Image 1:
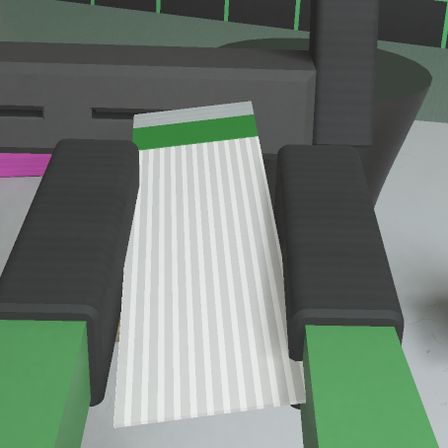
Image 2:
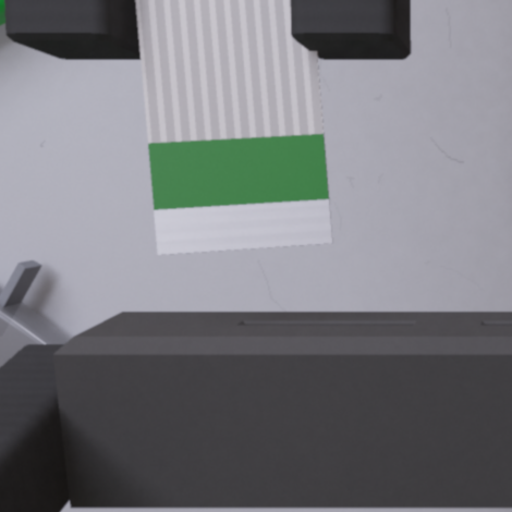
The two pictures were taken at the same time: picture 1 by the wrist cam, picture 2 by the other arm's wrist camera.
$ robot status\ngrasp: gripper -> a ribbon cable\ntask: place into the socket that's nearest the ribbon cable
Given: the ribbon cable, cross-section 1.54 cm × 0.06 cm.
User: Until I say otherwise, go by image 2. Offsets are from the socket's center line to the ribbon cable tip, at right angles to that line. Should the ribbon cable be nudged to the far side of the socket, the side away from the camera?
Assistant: Yes
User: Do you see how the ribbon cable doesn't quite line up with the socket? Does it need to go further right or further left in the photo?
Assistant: It needs to go further right.
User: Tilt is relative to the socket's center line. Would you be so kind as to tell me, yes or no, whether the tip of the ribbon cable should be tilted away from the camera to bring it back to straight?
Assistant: Yes
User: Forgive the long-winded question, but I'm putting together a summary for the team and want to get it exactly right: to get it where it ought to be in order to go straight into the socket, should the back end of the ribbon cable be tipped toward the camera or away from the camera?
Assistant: Toward
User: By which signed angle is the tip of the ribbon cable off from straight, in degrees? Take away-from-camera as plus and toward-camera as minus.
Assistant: -11°
